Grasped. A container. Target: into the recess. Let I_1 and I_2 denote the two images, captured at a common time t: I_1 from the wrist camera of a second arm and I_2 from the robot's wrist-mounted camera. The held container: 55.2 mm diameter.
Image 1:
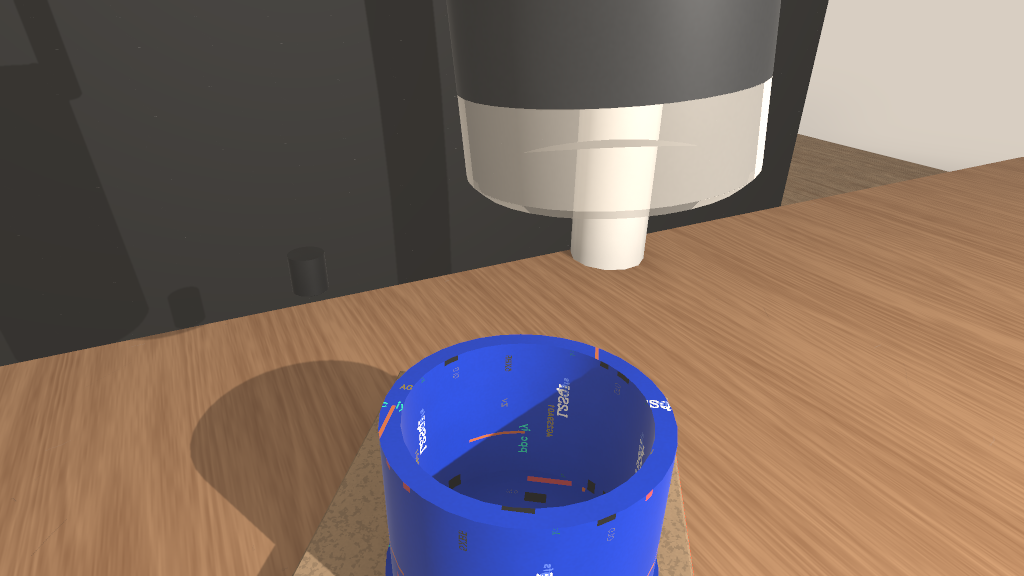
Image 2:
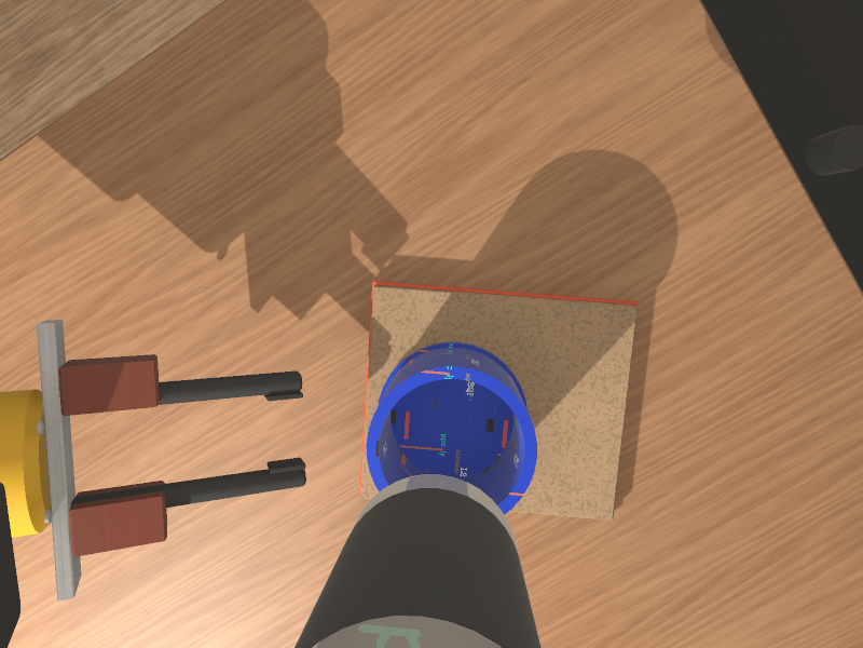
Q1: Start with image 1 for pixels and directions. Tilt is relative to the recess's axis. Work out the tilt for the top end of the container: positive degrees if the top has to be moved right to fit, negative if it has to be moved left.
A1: +6°
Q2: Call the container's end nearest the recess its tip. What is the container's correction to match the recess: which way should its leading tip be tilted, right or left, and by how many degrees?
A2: Left, 6 degrees
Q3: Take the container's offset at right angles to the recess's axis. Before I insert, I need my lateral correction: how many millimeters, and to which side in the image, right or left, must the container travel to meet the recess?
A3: 14.2 mm, left
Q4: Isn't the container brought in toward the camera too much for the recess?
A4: Yes
